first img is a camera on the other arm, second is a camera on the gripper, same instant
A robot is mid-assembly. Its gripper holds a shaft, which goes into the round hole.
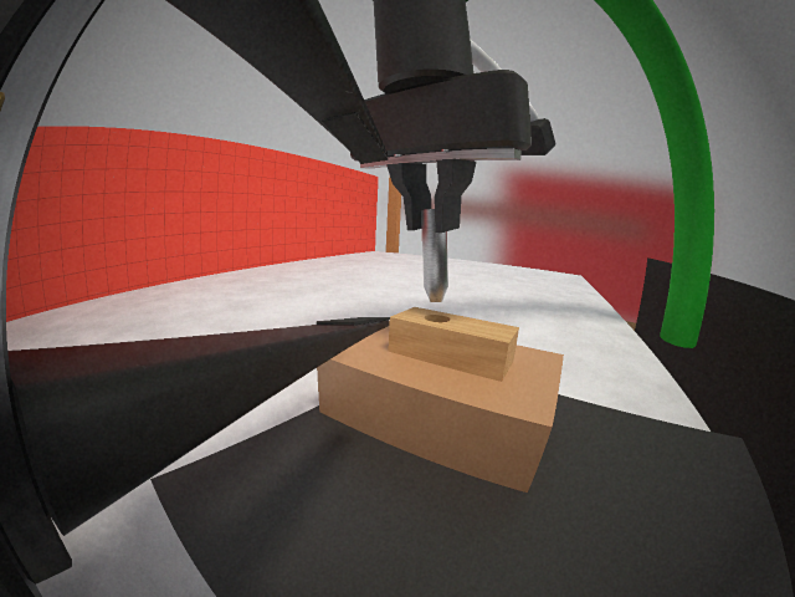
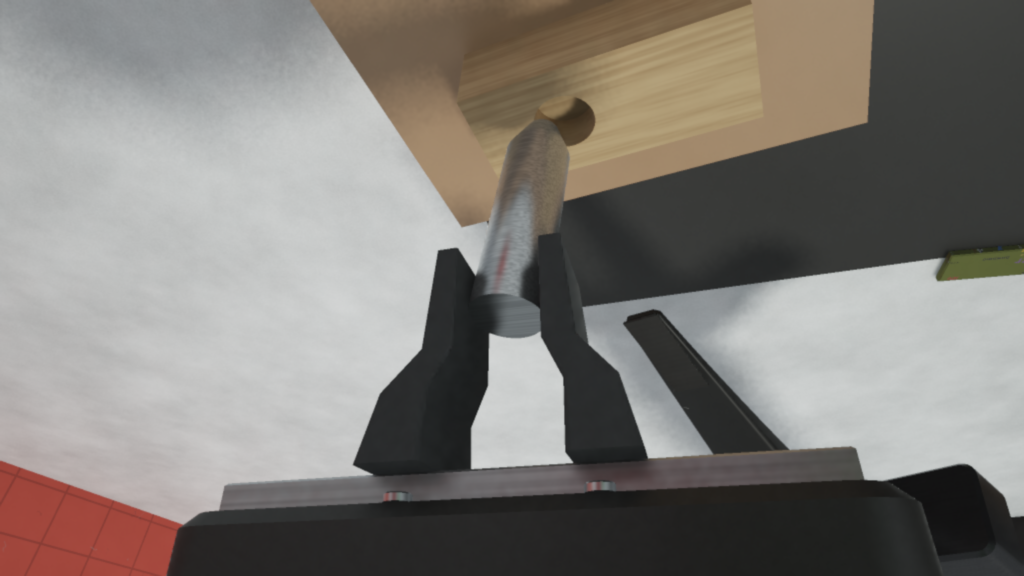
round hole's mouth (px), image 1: (437, 318)
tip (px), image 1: (436, 301)
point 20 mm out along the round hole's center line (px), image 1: (439, 287)
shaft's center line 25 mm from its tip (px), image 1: (435, 262)
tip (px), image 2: (542, 132)
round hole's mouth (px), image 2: (564, 122)
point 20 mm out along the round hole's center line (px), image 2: (565, 171)
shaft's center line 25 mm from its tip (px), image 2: (529, 200)
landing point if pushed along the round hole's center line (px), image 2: (543, 110)
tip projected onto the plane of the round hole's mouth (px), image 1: (435, 315)
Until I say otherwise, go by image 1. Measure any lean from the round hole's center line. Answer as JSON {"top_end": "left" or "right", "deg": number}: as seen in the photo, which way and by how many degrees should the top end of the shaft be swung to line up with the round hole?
{"top_end": "right", "deg": 6}
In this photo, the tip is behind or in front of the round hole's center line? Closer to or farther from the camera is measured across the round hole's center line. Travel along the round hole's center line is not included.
behind
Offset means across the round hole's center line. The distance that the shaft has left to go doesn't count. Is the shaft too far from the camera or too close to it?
Too far from the camera, by 7.0 mm.
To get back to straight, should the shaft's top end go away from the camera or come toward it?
Toward
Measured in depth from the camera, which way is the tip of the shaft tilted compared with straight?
Toward the camera
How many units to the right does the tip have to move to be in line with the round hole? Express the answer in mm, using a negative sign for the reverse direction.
1.5
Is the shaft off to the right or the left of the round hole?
It's off to the left.
